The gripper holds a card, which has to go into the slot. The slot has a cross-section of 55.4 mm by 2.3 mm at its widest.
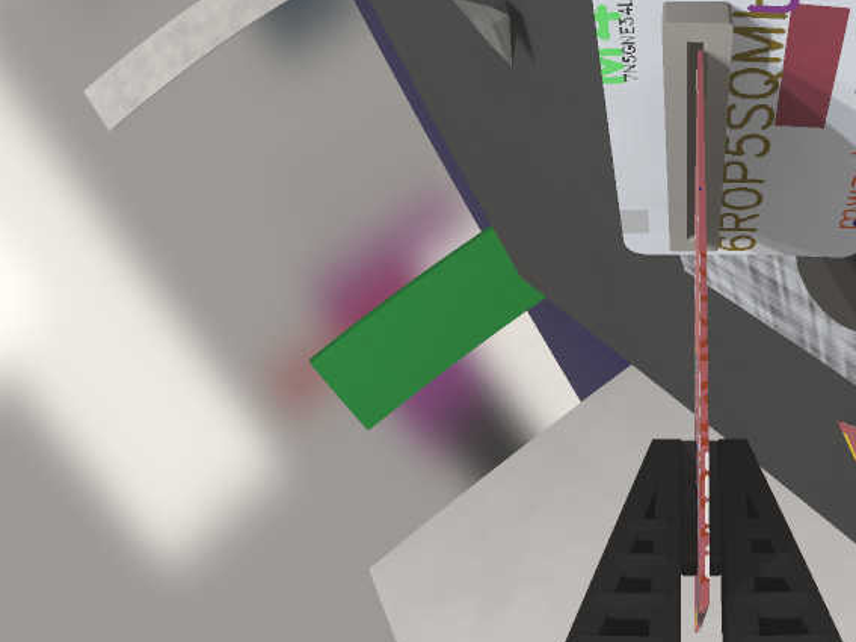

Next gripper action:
It's lined up and straight, so slide it straight in.
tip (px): (698, 158)
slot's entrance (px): (695, 156)
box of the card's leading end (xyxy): [694, 56, 702, 235]
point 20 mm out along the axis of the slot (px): (696, 236)
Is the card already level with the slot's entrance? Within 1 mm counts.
yes
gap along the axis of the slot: 0 mm
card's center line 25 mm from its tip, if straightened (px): (699, 260)
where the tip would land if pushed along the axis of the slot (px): (698, 157)
